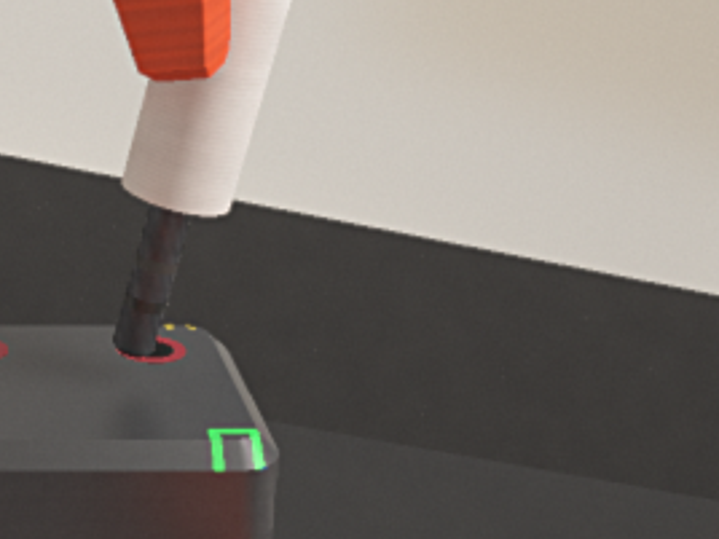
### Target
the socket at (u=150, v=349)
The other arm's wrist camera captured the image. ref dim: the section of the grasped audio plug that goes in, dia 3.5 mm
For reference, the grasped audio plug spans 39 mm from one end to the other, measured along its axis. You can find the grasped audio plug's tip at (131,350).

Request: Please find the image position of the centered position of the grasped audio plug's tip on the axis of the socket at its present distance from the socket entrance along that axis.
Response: (152,323)
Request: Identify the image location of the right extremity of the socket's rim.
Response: (174,350)
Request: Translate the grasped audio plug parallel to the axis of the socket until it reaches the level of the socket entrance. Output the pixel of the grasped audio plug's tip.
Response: (130,378)
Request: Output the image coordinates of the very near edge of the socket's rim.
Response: (150,358)
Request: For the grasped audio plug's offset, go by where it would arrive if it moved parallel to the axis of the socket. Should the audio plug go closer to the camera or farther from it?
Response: Farther
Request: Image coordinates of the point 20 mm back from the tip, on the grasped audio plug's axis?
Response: (195,122)
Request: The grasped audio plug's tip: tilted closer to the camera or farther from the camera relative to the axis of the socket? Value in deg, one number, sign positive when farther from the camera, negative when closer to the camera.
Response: 1
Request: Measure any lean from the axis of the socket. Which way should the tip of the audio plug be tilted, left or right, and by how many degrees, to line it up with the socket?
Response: Right, 12 degrees
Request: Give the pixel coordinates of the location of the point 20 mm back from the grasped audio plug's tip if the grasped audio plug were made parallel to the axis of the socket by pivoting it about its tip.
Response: (142,114)
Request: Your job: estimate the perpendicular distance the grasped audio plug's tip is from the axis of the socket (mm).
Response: 6.8 mm
